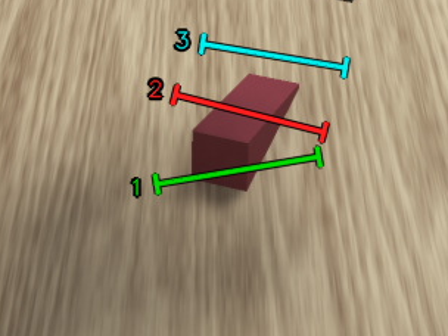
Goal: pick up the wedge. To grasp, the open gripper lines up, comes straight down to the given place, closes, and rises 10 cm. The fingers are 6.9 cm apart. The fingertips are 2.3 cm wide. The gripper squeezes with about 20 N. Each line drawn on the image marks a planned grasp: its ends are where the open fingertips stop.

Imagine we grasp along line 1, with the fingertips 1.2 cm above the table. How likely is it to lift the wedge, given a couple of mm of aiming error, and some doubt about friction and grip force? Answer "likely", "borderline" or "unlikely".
unlikely
